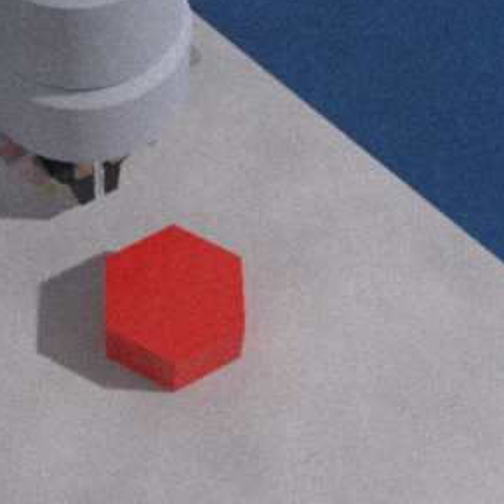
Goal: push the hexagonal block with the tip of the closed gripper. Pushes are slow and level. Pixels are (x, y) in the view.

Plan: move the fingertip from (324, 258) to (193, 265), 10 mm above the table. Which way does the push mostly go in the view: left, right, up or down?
left

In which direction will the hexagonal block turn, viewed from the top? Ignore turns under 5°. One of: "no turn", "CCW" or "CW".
CCW
